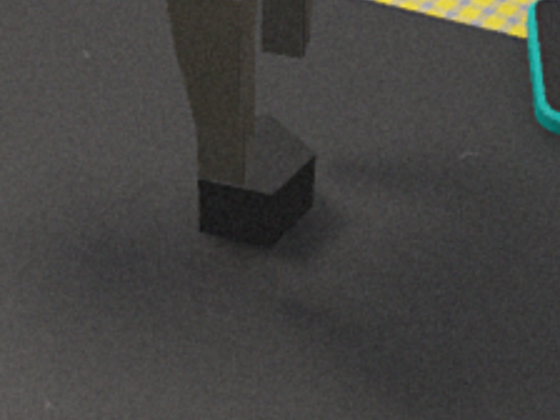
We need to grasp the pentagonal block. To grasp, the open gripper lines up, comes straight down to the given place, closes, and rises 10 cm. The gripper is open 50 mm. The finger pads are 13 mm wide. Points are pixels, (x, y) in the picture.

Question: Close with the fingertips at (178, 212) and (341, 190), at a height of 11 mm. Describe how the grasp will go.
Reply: It's held firmly, and lifts cleanly.
